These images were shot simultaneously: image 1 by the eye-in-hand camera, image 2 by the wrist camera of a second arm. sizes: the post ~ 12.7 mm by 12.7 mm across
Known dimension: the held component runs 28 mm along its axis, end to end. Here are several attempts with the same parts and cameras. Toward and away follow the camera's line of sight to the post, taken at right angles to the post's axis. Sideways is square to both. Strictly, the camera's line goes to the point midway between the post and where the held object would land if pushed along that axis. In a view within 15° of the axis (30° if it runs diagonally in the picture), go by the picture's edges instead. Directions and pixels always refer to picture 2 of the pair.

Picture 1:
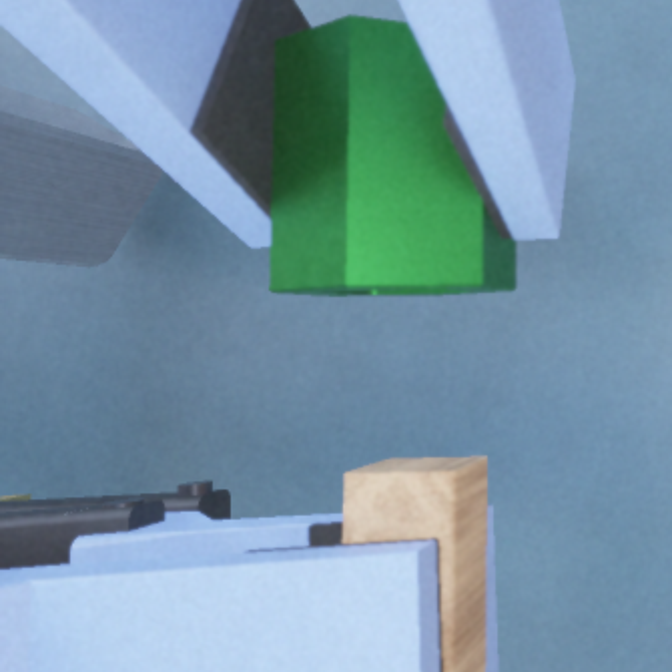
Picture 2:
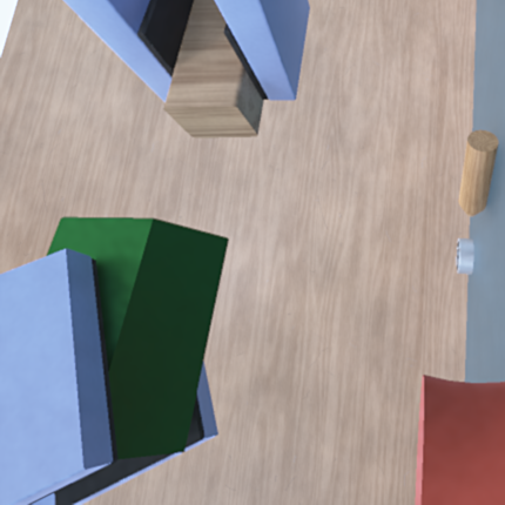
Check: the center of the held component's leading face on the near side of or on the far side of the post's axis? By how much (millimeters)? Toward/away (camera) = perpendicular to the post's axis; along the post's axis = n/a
3 mm to the far side
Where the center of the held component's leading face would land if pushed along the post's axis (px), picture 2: [177, 123]

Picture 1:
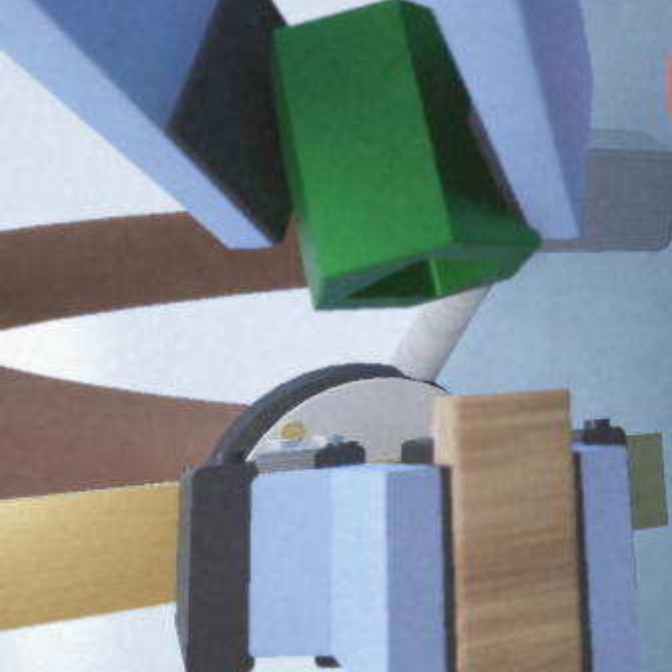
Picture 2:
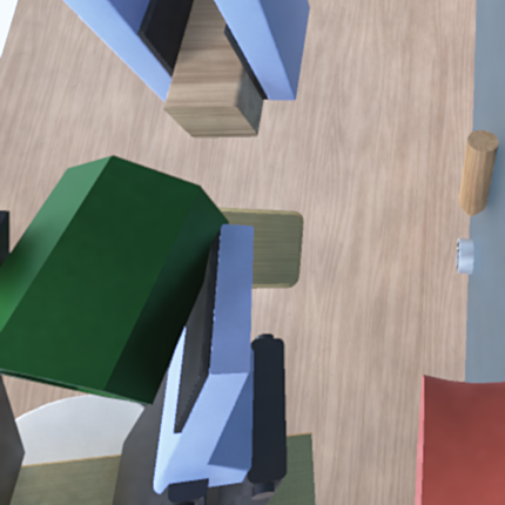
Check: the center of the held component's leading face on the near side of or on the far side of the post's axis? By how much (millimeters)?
4 mm to the far side
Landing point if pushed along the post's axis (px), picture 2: [171, 124]
